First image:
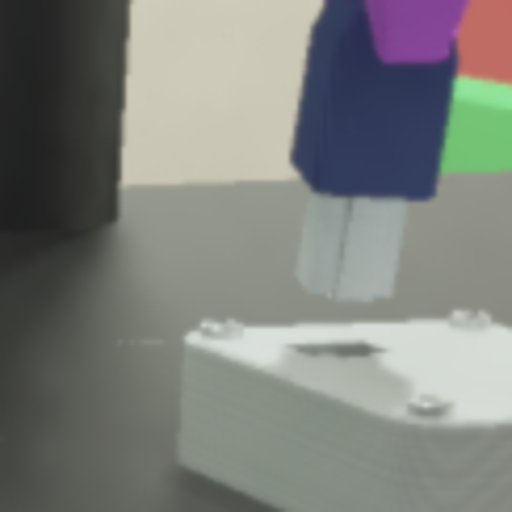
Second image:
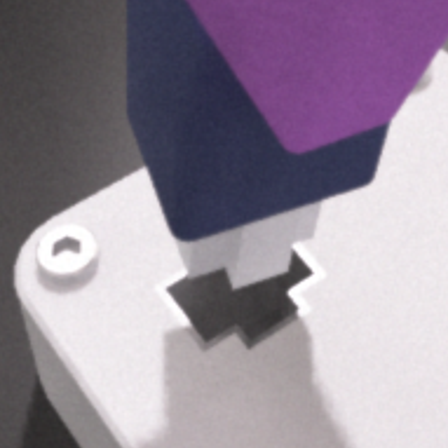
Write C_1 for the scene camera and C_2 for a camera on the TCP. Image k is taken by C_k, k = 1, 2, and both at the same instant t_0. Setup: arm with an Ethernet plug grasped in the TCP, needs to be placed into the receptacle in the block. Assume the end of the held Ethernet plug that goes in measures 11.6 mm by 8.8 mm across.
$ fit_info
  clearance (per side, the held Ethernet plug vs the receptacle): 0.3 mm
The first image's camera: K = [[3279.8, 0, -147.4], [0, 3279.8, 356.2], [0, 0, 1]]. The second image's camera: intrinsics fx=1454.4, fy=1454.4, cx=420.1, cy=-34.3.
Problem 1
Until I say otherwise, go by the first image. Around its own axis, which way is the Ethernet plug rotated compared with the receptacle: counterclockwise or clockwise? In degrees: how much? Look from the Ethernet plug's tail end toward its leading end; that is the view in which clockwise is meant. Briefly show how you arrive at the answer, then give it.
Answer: Across its leading end, its midline runs from (301, 285) to (383, 290)
Matched to the receptacle, that would run from (305, 289) to (379, 286)
So it's rolled about 14° clockwise
So: clockwise, 14°
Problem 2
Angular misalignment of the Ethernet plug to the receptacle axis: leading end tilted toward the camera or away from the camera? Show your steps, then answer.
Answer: If it were straight, the Ethernet plug would be seen about 81° from end-on
It's seen about 71° from end-on
Its tail end leans 81 - 71 = 10° toward the camera, so its leading end points away from the camera
So: away
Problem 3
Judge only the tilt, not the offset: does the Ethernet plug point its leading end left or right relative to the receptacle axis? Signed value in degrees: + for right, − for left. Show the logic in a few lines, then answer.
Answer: Leading end at (342, 287)
30 mm back along its center line: (379, 75)
If it were straight, that would be at (357, 66)
The difference has a component of 22.2 px right
At about 7.63 px/mm, that's 22.2 / 7.63 = 2.9 mm
Its tail end leans asin(2.9 / 30) = 6° that way, so its leading end points left
So: -6
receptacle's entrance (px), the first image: (336, 348)
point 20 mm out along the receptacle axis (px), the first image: (346, 202)
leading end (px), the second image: (239, 226)
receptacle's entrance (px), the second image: (240, 281)
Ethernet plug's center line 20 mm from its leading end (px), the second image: (255, 113)
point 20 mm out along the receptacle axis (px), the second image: (230, 145)
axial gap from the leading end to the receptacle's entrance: 8.3 mm
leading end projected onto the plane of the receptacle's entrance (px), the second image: (243, 279)
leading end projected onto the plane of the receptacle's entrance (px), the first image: (338, 348)
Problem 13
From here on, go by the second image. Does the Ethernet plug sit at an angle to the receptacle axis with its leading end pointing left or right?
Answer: left
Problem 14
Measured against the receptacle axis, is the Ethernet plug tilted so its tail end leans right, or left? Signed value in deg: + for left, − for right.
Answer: -5
